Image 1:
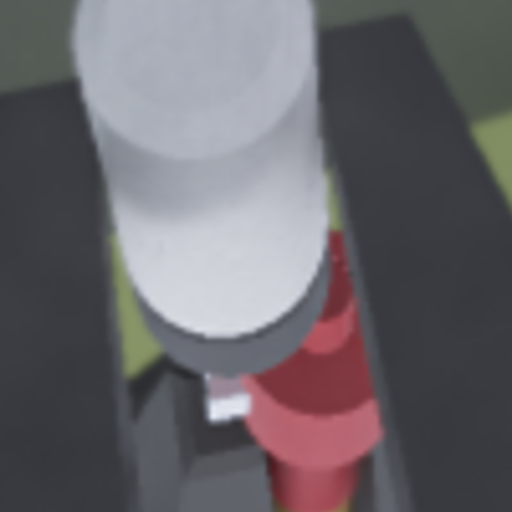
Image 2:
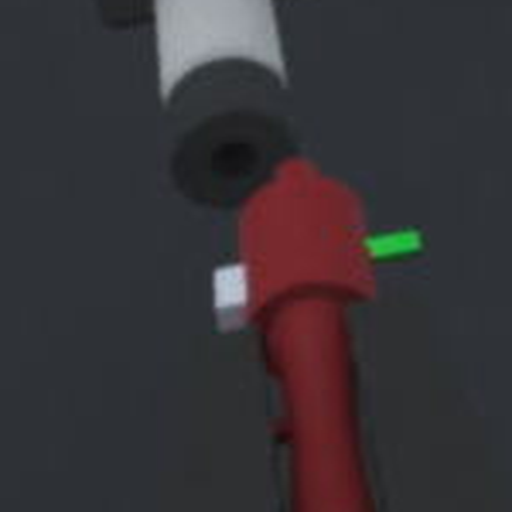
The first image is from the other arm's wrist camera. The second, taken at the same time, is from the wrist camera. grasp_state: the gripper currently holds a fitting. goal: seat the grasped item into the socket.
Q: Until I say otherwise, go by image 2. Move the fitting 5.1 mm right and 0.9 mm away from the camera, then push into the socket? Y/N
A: No. That move goes the wrong way. Swing the fitting's rear end 3° right, pivoting on its tip. Move the fitting 5.1 mm left and 0.9 mm away from the camera. Then push it straight in.

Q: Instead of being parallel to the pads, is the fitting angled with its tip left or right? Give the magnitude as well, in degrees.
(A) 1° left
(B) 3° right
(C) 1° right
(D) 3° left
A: B
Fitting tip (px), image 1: x=322, y=289
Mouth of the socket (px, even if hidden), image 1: x=231, y=269
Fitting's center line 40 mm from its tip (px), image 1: x=310, y=476
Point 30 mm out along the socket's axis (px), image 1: x=254, y=415
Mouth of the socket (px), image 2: x=233, y=160
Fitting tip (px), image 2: x=295, y=174
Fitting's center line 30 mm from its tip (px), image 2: x=329, y=486
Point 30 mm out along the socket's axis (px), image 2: x=272, y=456
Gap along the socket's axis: 4.1 mm
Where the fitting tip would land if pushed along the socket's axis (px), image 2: x=289, y=141
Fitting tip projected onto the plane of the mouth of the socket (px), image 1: x=321, y=266

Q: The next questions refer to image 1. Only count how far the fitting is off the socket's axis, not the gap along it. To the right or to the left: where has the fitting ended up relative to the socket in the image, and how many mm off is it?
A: To the right, 5.1 mm

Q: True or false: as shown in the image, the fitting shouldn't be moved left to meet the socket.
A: False
